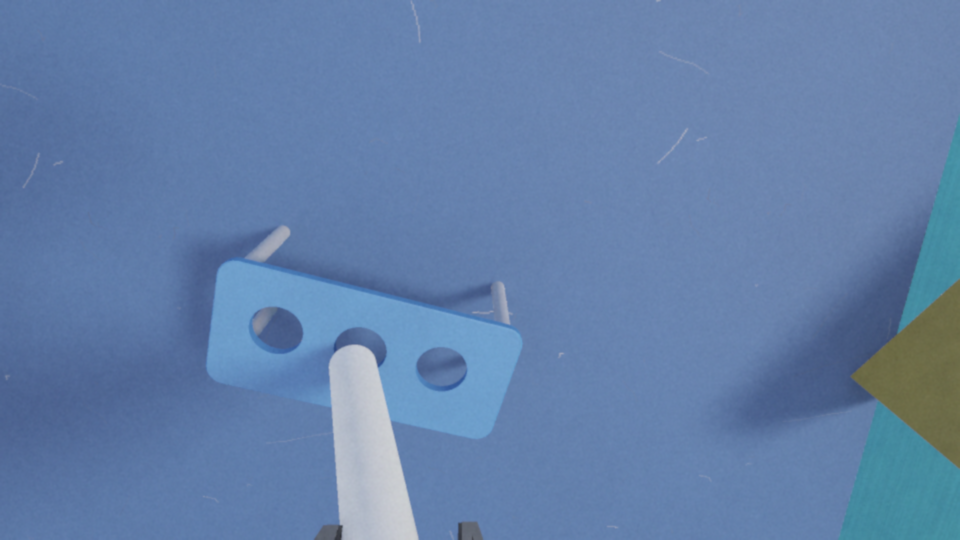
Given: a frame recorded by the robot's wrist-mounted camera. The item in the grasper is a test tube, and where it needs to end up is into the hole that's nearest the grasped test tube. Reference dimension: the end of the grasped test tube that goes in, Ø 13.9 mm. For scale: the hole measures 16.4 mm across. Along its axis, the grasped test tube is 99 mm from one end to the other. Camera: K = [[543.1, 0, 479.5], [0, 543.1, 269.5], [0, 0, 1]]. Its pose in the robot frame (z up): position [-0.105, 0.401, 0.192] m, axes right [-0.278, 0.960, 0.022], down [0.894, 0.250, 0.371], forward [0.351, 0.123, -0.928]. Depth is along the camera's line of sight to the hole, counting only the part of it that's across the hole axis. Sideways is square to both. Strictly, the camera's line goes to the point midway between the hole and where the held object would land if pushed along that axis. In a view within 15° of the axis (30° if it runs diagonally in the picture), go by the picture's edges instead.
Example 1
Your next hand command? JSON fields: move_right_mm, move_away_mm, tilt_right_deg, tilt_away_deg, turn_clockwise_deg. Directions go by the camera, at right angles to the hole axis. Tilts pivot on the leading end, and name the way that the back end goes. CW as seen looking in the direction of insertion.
{"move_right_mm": 0.8, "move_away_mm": -3.5, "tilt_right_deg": -13, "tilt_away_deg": 9, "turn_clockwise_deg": 0}

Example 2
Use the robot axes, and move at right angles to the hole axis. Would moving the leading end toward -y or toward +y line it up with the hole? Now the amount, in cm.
+y, 0.1 cm

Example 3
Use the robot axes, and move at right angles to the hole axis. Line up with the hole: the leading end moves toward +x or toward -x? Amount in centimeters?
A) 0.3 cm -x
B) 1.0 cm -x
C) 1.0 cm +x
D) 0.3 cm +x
A

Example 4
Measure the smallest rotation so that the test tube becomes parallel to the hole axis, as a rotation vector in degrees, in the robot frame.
[14, 7, 0]

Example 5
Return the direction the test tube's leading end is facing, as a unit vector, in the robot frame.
[0.12, -0.24, -0.96]

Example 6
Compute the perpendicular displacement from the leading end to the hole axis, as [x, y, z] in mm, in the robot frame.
[-3.4, 1.1, 0.0]

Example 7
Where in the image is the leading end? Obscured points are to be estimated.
[352, 364]

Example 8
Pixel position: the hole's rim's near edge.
[368, 328]

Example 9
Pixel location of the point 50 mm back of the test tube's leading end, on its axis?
[368, 468]

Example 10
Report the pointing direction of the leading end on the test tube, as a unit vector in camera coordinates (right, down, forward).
[-0.28, -0.31, 0.91]

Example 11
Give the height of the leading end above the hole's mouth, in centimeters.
0.3 cm

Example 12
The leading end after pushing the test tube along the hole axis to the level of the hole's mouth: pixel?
[354, 358]
